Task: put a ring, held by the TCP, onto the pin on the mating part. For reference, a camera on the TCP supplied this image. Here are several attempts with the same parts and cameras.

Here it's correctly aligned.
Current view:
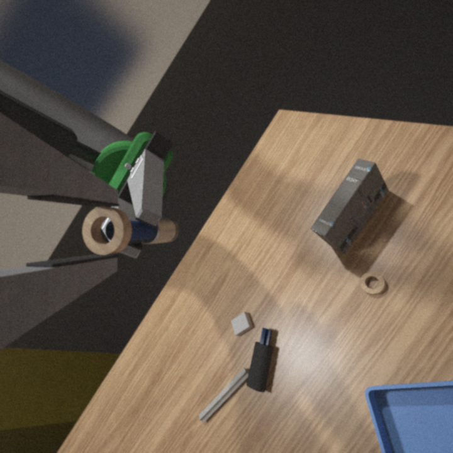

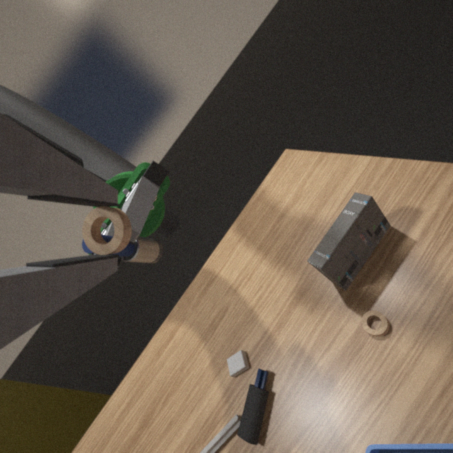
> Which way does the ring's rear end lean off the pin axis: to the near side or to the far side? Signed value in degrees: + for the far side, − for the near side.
-5

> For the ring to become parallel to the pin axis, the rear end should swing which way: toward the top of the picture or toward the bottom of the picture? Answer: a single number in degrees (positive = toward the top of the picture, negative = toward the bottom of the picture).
+8
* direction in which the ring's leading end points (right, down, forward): [0.25, 0.03, 0.97]

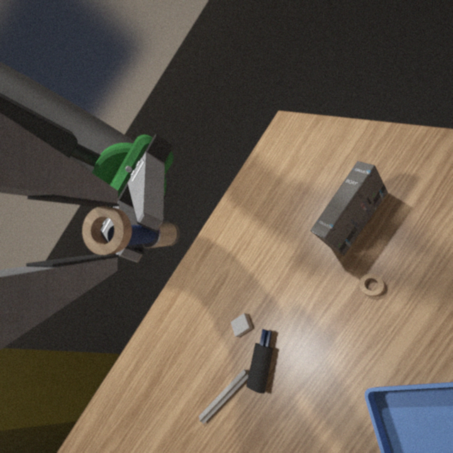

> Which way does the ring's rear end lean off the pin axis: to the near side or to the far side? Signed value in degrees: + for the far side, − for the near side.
0

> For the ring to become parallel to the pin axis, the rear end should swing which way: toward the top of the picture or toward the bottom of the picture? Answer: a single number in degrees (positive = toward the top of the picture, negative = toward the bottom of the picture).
0
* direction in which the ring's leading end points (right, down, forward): [0.25, 0.03, 0.97]

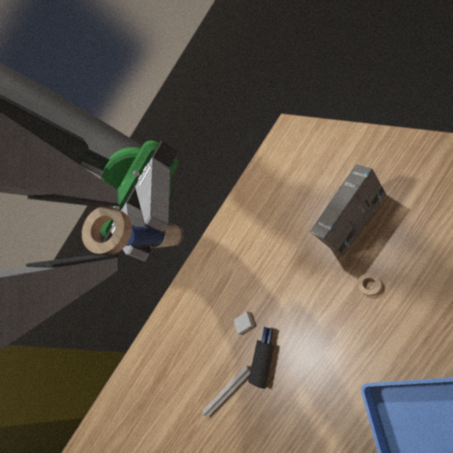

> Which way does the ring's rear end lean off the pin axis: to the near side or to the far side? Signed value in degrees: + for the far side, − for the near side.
-2

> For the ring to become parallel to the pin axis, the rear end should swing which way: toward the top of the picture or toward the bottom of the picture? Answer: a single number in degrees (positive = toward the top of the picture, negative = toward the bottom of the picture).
-12
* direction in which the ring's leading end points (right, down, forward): [0.24, 0.24, 0.94]

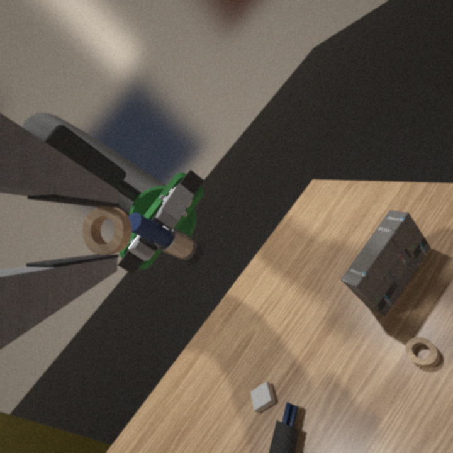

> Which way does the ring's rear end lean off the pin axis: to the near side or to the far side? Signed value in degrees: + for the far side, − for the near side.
-15

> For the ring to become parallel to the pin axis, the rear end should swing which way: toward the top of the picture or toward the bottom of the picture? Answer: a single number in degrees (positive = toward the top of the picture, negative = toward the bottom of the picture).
+14
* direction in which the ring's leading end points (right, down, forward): [0.25, 0.03, 0.97]

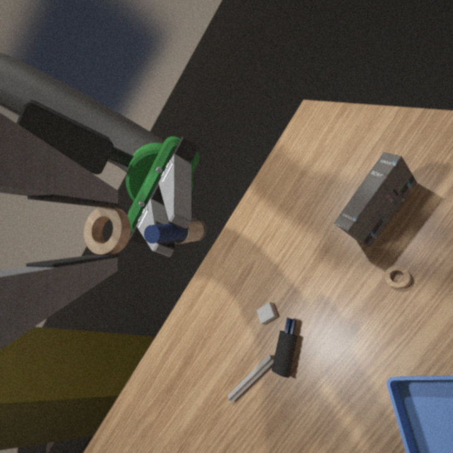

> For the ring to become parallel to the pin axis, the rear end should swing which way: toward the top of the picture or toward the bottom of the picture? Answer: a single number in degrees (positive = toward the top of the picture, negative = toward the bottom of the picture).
-9
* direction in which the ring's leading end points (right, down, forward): [0.35, 0.13, 0.93]

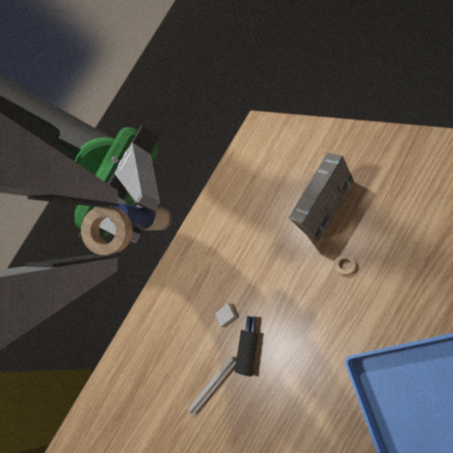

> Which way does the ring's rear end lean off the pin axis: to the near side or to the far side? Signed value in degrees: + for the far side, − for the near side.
+1

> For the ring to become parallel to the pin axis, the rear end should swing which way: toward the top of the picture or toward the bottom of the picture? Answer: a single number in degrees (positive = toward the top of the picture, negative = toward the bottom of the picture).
+3
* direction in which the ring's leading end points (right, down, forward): [0.16, -0.02, 0.99]

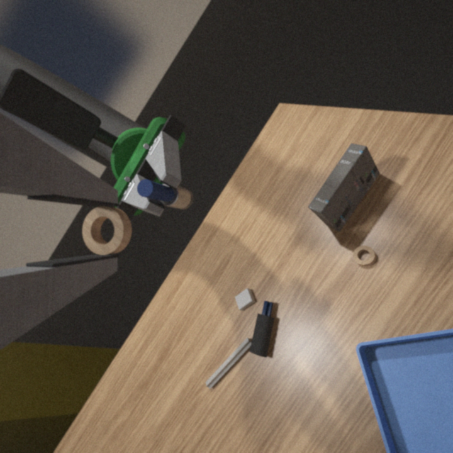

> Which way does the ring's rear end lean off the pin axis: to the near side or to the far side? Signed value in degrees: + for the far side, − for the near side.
0

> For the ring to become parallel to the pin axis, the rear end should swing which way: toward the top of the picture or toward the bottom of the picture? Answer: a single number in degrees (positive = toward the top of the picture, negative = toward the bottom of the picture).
0
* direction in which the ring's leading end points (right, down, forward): [0.25, 0.03, 0.97]
